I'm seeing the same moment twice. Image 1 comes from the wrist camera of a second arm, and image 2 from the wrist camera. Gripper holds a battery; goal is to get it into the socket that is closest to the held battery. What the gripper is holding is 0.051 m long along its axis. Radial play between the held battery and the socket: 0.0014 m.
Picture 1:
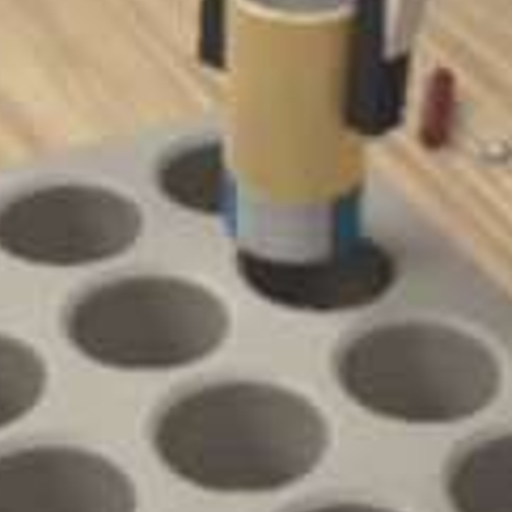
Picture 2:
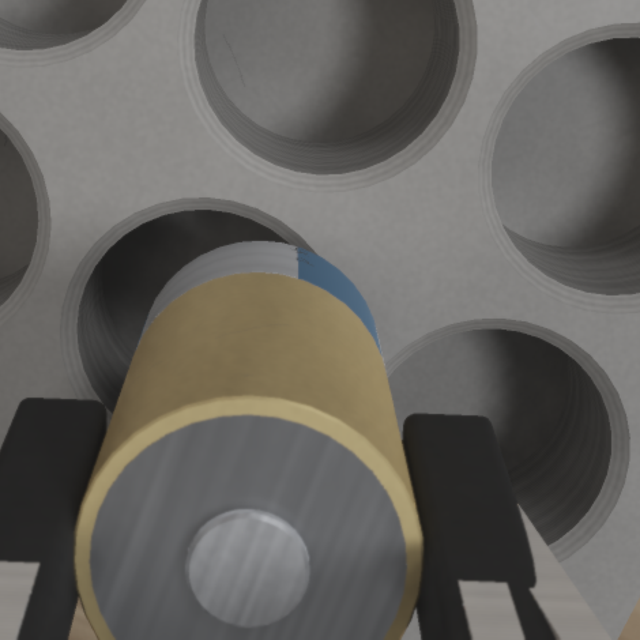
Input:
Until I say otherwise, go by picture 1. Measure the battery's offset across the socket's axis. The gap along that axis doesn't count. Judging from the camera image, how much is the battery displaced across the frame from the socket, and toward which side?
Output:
5 mm toward the left
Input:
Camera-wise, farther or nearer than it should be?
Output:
Farther
